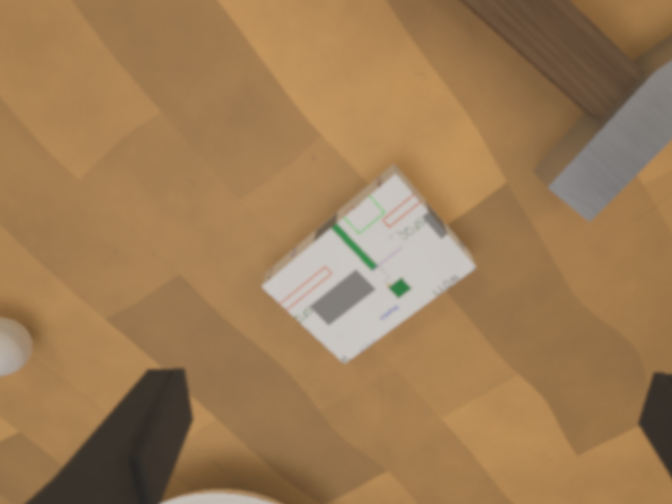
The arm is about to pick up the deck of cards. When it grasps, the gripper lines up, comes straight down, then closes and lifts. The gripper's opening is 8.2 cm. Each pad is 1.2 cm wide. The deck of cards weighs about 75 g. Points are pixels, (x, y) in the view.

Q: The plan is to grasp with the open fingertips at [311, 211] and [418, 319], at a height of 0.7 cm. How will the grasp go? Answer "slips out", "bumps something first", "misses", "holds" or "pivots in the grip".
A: holds
